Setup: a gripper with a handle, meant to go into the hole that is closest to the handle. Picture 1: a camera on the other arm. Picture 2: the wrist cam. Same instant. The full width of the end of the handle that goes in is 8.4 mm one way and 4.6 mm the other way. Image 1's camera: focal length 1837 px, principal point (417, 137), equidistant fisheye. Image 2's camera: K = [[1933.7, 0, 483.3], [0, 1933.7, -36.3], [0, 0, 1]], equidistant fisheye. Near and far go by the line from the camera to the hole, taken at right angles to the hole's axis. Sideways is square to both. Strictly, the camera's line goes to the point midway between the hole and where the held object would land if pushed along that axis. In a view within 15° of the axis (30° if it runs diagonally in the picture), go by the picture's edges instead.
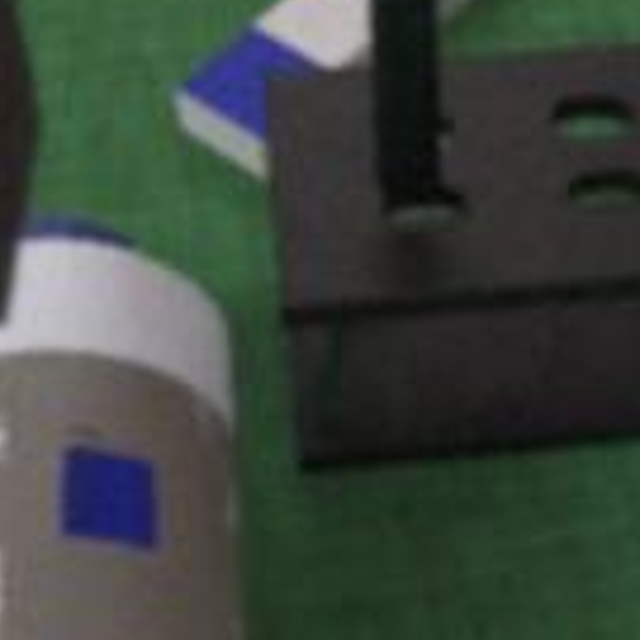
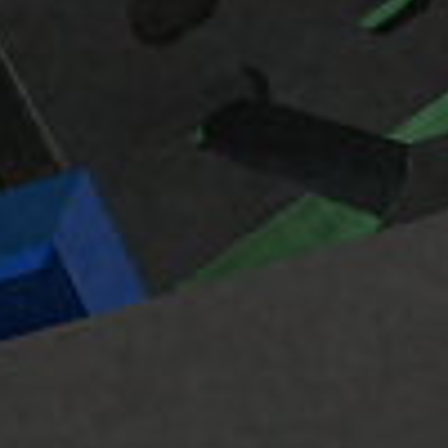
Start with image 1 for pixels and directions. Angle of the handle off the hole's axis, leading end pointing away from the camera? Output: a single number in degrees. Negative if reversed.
-1
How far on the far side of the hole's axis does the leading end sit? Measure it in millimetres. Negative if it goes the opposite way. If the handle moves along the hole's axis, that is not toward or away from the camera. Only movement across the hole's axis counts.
-0.2
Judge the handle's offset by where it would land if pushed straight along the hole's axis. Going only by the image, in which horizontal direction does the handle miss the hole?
Leftward
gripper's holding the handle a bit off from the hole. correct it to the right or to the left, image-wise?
to the right
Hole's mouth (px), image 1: (424, 207)
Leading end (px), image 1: (408, 200)
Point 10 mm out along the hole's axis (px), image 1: (423, 156)
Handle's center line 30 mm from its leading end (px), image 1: (404, 32)
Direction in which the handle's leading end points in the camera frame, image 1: [0.01, 0.69, 0.72]
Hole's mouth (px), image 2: (228, 108)
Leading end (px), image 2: (220, 120)
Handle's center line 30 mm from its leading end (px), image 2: (351, 166)
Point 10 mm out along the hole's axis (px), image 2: (269, 123)
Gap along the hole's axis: 1.7 mm
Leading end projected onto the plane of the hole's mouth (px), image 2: (214, 118)
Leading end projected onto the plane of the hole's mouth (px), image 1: (408, 208)
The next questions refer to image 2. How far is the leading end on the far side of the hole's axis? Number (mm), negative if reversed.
-1.3
